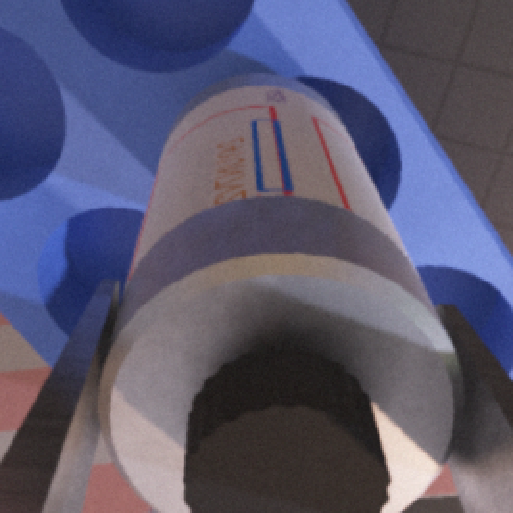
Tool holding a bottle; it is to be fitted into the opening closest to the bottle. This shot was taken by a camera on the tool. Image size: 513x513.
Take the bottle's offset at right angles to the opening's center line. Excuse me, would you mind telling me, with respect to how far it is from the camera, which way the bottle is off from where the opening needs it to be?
Too near the camera
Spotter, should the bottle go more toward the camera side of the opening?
No
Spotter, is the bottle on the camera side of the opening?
Yes
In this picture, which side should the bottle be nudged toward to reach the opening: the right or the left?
It should be nudged toward the right.
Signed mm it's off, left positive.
12.9 mm
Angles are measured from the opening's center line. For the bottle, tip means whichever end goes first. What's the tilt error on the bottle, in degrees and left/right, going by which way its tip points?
6° left
